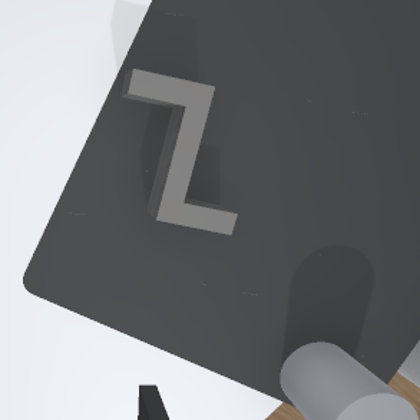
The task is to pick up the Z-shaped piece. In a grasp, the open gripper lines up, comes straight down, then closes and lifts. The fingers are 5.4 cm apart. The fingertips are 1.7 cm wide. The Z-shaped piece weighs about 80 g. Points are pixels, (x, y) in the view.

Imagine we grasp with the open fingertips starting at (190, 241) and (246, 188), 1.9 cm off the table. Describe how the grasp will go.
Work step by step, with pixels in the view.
Way in: clear.
The fingers overlap it by 1.6 cm from their tips.
Width at the pads: 2.4 cm
Once gripped, the pads press on it head-on.
Weight: about 80 g
Center of mass: (177, 154), 5.4 cm horizontally from the middle of where it's gripped
The pads can hold that.
Answer: It's held firmly, and lifts cleanly.
